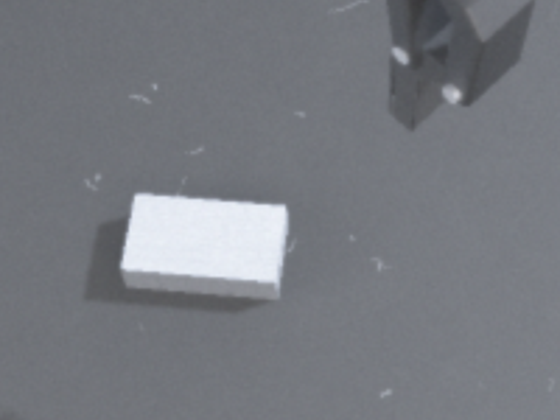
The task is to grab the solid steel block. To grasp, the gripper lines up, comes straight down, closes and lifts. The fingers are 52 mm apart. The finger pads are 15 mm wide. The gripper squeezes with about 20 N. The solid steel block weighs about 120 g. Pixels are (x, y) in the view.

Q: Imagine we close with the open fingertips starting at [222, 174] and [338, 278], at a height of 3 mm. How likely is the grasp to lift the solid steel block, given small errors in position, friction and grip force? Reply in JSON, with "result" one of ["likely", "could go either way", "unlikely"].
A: {"result": "unlikely"}
